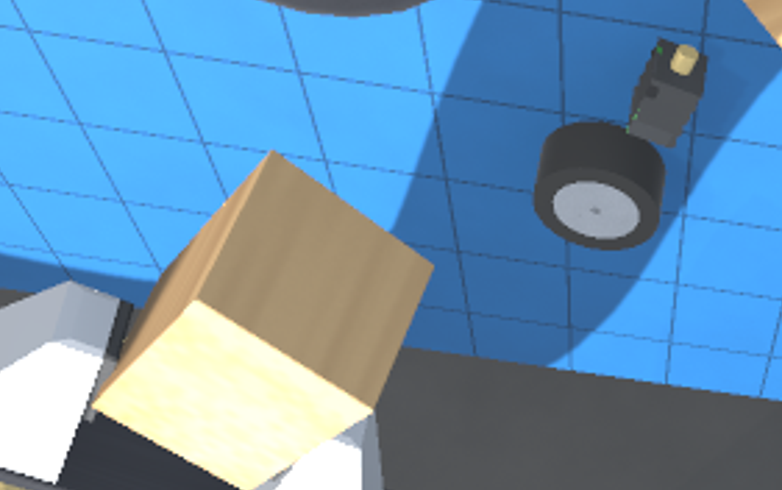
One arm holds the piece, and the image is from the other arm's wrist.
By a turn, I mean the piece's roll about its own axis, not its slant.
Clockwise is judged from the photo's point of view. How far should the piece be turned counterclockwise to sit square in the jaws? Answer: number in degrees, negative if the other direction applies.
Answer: 10

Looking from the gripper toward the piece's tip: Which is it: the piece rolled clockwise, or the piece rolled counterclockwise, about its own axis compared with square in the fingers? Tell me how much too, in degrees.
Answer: 10° counterclockwise

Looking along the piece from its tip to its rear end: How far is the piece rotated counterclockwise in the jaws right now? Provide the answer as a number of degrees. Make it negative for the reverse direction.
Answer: -10

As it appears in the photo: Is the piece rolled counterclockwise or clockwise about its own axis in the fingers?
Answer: Clockwise
